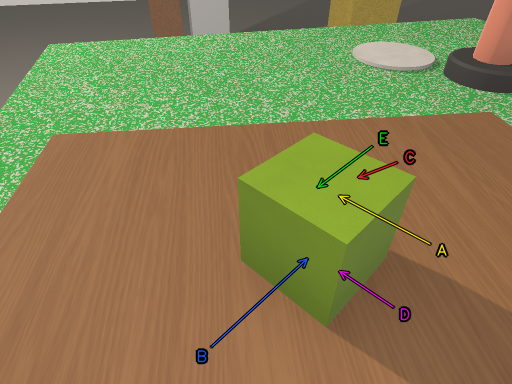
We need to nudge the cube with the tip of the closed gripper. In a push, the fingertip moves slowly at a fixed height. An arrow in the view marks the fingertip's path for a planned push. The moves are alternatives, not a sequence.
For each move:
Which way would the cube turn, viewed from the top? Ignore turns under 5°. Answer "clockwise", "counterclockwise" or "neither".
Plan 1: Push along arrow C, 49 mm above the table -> neither
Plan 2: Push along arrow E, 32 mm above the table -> counterclockwise
